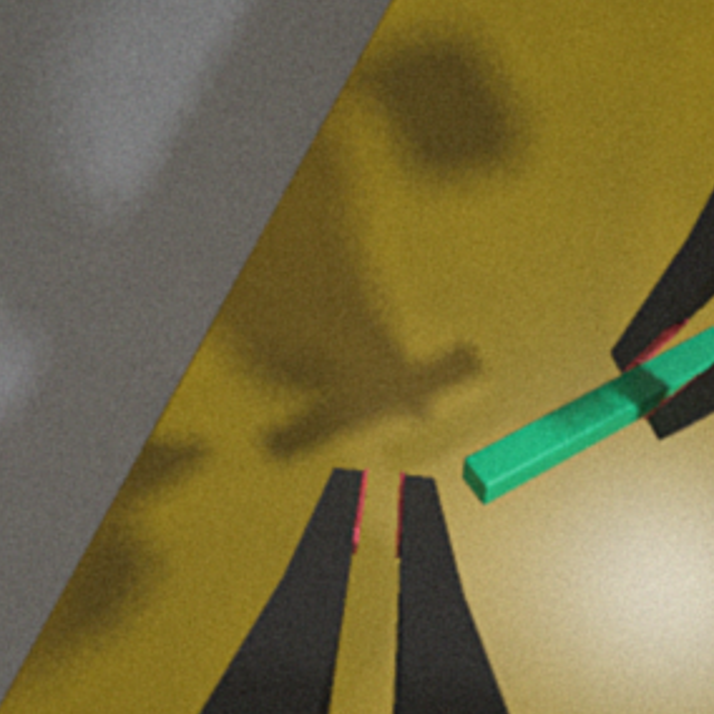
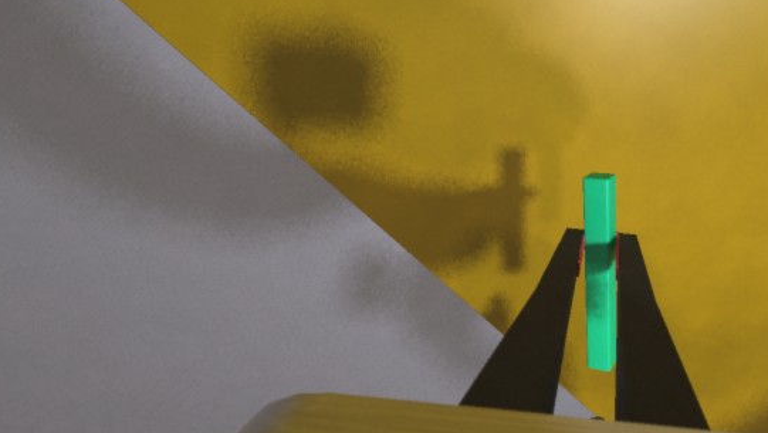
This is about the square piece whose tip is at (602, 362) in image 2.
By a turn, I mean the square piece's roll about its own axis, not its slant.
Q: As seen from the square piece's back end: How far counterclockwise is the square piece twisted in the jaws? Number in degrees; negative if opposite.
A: -17.0
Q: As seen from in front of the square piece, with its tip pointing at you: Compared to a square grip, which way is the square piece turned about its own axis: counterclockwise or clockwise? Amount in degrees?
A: 17.0° counterclockwise
